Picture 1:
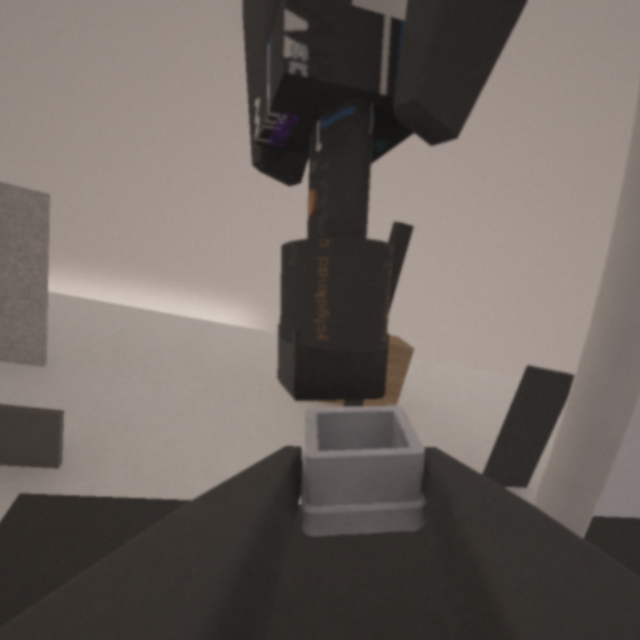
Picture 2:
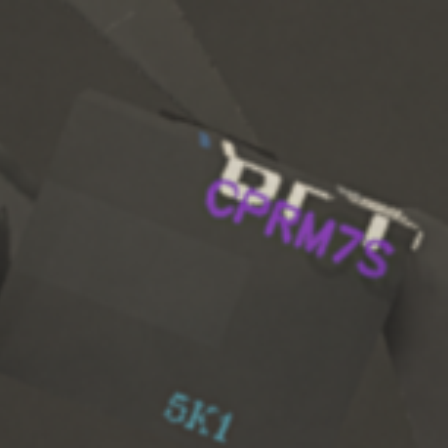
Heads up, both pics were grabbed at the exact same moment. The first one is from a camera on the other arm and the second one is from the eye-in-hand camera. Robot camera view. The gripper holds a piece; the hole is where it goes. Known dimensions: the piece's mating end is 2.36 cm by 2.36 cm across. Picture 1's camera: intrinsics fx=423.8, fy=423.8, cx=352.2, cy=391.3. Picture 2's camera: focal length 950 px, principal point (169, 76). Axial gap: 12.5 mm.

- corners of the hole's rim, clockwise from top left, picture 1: (316, 412), (393, 410), (410, 447), (318, 450)
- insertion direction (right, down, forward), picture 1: [-0.01, 0.93, 0.36]
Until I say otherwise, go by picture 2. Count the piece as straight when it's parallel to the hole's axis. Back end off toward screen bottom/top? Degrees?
Toward screen bottom, 7.5°
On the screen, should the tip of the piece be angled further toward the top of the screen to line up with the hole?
No
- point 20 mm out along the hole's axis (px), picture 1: (360, 361)
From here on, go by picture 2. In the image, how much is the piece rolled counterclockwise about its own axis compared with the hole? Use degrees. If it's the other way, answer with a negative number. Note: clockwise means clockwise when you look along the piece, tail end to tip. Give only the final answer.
13.5
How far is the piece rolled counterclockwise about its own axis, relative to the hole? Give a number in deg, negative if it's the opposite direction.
13.5
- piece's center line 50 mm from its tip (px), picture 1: (336, 192)
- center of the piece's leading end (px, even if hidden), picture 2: (194, 184)
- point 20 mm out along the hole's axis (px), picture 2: (170, 230)
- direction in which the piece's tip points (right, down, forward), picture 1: [-0.05, 0.97, 0.22]
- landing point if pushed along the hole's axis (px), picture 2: (199, 182)
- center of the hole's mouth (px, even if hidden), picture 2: (180, 222)
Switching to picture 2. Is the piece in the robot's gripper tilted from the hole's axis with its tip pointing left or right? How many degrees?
left, 4.8 degrees
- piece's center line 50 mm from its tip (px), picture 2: (194, 244)
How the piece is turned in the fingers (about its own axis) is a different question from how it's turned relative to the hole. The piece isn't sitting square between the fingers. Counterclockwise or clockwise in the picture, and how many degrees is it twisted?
Clockwise, 21.1°
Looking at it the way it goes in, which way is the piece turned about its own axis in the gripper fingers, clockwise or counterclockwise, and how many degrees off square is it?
21.1° clockwise
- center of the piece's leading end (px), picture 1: (327, 390)
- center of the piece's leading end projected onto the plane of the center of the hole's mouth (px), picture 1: (328, 431)
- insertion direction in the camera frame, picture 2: [0.11, 0.07, 0.99]
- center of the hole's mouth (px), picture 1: (359, 428)
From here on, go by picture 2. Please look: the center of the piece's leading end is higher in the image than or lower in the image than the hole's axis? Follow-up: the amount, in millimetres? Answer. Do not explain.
higher, 8.3 mm
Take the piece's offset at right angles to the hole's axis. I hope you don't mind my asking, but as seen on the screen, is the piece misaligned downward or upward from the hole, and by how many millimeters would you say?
Upward, 8.3 mm
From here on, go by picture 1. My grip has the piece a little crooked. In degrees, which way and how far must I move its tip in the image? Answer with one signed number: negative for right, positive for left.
-2.6°
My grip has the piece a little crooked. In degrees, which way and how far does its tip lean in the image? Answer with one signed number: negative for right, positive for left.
2.6°
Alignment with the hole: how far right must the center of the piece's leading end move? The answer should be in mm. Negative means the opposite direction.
8.9
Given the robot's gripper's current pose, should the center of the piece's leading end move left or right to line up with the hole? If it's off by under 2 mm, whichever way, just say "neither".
right
